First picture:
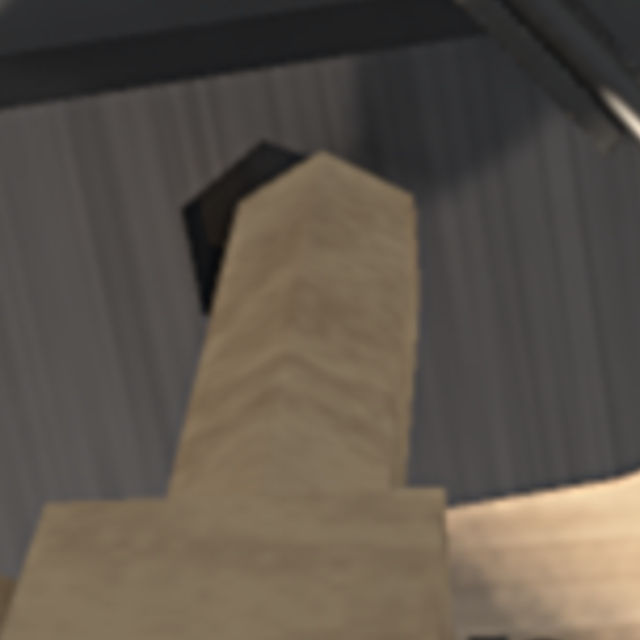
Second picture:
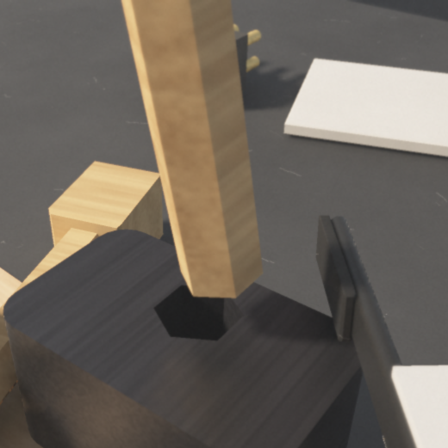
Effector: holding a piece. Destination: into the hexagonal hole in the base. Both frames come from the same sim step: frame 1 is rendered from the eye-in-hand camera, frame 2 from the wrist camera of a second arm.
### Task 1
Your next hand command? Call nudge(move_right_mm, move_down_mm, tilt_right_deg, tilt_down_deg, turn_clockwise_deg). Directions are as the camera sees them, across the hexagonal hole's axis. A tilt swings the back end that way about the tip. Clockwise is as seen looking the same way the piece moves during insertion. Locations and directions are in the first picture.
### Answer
nudge(-3.8, 2.0, 5, -8, -6)
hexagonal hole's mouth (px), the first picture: (283, 246)
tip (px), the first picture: (330, 247)
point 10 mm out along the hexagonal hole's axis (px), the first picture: (283, 273)
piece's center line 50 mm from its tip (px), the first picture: (286, 528)
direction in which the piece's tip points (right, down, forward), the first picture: [-0.05, -0.52, 0.85]
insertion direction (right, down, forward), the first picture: [-0.13, -0.39, 0.91]
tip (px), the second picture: (221, 272)
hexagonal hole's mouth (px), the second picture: (198, 311)
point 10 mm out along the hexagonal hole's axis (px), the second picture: (198, 271)
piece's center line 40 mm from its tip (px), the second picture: (186, 67)
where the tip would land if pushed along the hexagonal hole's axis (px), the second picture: (219, 315)
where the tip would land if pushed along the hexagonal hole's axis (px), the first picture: (328, 220)

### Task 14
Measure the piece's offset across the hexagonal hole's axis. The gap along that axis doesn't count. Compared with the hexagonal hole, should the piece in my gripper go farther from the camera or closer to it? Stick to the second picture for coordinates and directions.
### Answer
It should go farther from the camera.

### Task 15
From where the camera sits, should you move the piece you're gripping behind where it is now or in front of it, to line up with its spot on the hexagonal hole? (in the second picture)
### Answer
Behind
